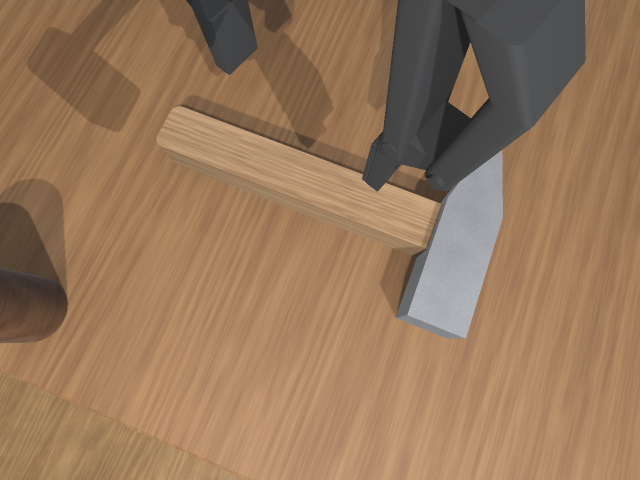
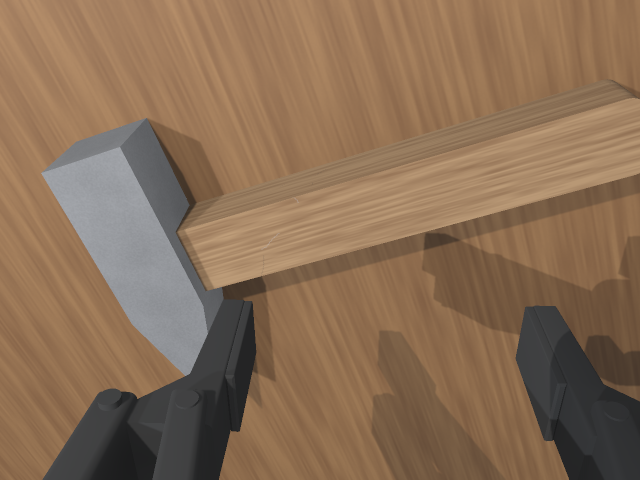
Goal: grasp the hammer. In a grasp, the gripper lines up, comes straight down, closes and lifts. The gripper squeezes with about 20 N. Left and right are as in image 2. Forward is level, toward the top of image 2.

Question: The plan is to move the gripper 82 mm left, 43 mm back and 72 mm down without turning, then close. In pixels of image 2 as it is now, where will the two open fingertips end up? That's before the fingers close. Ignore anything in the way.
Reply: [79, 297] and [246, 300]

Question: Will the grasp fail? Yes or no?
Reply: No
